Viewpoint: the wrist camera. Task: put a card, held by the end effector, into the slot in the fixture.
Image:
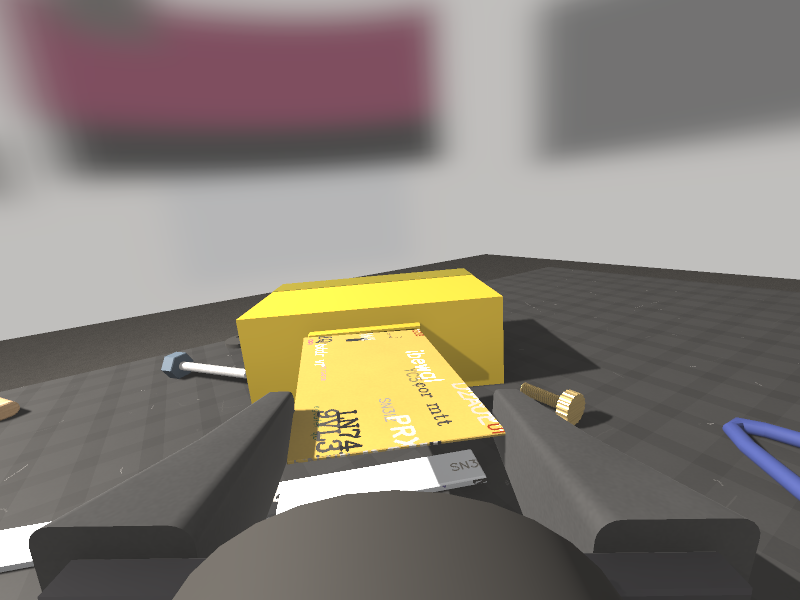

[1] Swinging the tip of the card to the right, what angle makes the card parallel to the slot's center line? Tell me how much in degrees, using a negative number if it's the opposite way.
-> 9.0

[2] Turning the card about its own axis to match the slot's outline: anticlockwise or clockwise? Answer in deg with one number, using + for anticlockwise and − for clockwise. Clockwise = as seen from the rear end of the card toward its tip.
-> 4.2

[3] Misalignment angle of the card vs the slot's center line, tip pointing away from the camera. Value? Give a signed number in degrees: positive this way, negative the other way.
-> 1.8

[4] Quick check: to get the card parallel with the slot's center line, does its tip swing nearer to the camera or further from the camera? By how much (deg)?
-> nearer, 1.8°

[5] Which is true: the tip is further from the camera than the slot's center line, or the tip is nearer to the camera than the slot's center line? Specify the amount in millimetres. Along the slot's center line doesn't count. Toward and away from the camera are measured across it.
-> nearer, 4.8 mm

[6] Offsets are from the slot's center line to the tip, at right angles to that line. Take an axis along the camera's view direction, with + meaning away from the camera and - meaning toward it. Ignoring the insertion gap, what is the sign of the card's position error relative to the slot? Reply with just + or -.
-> -
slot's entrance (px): (364, 334)
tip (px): (363, 334)
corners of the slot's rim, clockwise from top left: (313, 337), (415, 328), (416, 330), (313, 339)
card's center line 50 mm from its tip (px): (379, 381)
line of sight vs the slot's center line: 19.3°
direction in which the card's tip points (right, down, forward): [-0.19, -0.21, 0.96]
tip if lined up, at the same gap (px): (363, 344)
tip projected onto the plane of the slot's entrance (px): (364, 325)
